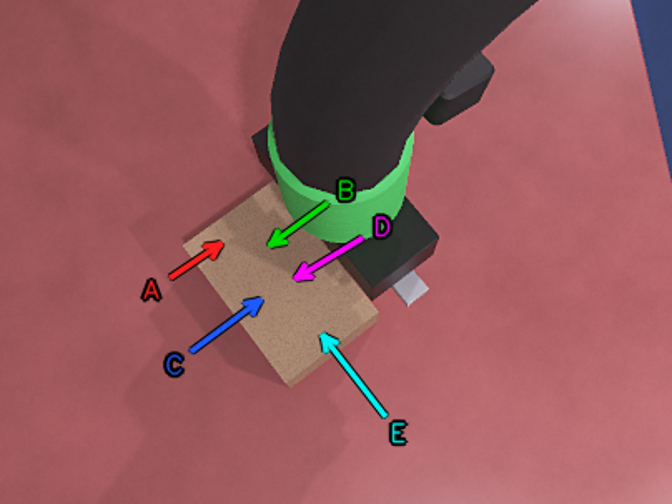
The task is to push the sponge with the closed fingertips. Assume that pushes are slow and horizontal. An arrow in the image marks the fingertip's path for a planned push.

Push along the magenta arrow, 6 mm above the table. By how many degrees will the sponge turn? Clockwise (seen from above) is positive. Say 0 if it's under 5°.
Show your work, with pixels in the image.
The push goes from (361, 238) to (296, 277).
In the image, it goes mostly left.
The center of mass is at (281, 284).
The push's line passes through the center of mass.
Pushing left, through the center of mass, slides it with almost no turn.
Answer: 0
